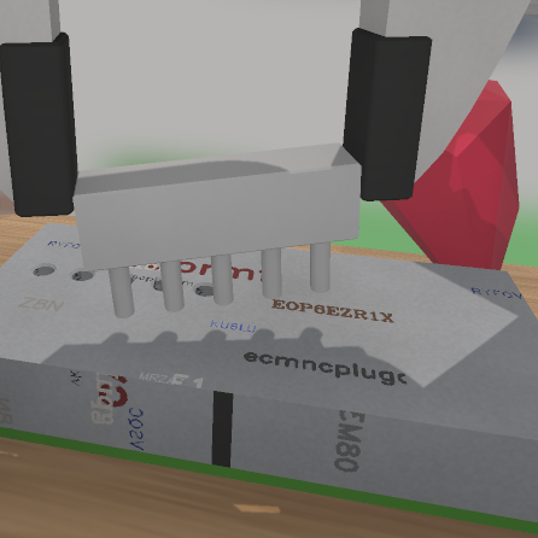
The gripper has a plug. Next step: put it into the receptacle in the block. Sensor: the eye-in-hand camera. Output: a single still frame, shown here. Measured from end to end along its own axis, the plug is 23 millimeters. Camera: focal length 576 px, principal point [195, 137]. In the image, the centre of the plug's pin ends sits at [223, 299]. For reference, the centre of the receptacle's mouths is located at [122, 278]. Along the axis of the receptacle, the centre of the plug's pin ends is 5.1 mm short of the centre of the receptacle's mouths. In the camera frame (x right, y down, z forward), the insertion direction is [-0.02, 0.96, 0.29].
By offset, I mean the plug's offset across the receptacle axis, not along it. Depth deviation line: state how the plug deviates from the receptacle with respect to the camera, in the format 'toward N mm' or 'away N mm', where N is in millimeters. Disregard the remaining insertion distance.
toward 15 mm

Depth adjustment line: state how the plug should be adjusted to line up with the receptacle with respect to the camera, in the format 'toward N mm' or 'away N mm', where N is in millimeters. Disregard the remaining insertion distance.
away 15 mm

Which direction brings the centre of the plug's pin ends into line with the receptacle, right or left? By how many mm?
18 mm left

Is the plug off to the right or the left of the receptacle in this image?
The right

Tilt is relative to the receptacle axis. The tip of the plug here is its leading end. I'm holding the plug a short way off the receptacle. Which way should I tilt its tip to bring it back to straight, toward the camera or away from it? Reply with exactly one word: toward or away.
toward

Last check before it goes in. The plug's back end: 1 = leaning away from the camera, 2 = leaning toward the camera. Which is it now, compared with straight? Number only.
2

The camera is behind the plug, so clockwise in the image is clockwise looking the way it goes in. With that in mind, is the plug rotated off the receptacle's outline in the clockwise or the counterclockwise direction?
It's rotated off in the counterclockwise direction.

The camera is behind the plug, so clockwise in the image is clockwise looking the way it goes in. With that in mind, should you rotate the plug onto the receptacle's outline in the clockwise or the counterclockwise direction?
Rotate it in the clockwise direction.

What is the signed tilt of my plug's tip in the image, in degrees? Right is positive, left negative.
5°

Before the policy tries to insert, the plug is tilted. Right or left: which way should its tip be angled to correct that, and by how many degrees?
Left, 5 degrees

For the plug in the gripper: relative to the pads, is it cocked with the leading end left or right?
right
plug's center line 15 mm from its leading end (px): [218, 217]
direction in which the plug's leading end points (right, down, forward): [0.07, 0.93, 0.36]
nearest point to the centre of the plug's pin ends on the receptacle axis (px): [121, 254]
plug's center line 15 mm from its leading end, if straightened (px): [226, 214]
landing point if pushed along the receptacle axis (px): [222, 327]
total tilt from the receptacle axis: 6°
